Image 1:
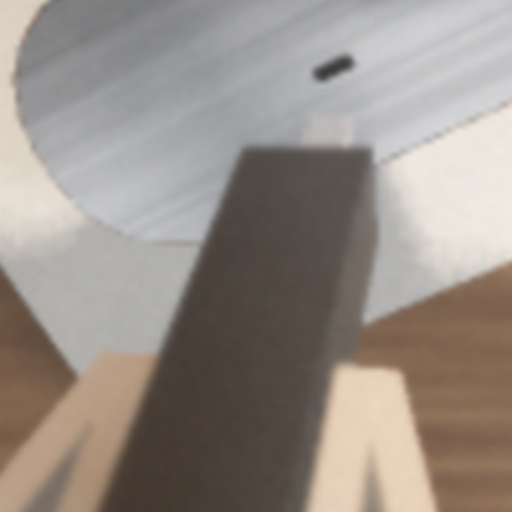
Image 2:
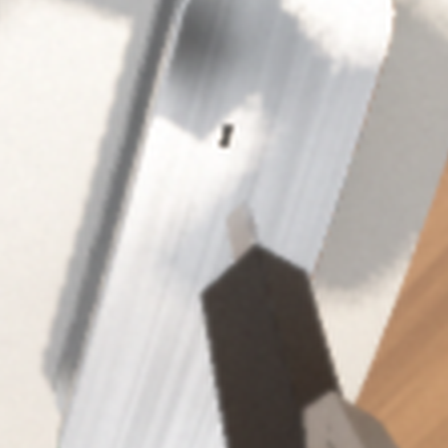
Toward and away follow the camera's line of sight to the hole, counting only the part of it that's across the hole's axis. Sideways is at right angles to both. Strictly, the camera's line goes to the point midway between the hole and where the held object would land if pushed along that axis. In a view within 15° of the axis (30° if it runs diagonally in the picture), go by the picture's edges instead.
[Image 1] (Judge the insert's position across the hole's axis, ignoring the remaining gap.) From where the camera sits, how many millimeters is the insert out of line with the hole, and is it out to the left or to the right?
1.6 mm, to the right
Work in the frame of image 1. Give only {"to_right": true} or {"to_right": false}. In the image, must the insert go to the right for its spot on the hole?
{"to_right": false}
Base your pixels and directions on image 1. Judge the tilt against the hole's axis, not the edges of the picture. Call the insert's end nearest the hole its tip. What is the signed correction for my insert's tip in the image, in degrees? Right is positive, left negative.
2°
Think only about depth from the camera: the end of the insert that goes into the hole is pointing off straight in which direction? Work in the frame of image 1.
Away from the camera
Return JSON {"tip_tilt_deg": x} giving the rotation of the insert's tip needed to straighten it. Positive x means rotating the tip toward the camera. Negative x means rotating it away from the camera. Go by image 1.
{"tip_tilt_deg": 2}
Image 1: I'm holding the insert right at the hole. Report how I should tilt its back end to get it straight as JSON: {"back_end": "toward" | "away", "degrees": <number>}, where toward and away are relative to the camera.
{"back_end": "away", "degrees": 2}
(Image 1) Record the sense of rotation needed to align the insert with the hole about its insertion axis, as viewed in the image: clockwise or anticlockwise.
anticlockwise
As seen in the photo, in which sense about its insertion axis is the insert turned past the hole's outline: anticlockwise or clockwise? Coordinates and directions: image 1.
clockwise
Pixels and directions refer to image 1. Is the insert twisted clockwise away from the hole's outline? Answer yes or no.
Yes
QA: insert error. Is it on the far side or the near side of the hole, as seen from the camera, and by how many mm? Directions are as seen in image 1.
Near side, 2.1 mm
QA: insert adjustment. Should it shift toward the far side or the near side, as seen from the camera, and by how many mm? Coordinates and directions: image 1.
Far side, 2.1 mm
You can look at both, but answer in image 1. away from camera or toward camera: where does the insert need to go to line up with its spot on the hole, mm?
away from camera, 2.1 mm
